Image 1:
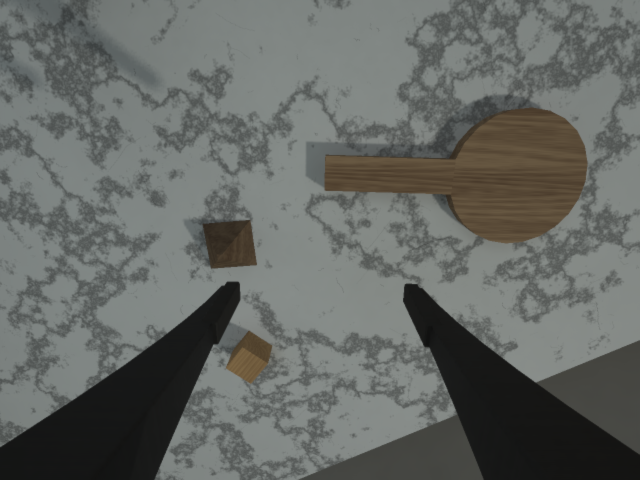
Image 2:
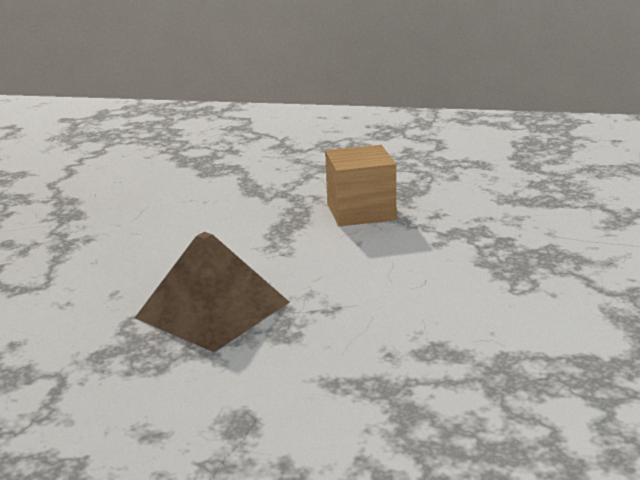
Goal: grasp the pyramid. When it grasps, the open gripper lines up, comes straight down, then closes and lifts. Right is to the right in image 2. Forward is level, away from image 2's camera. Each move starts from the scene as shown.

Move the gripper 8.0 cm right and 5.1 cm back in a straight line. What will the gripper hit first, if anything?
Nothing

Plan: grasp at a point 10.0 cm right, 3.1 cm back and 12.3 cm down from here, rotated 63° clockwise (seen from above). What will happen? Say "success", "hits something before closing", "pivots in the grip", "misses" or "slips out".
misses
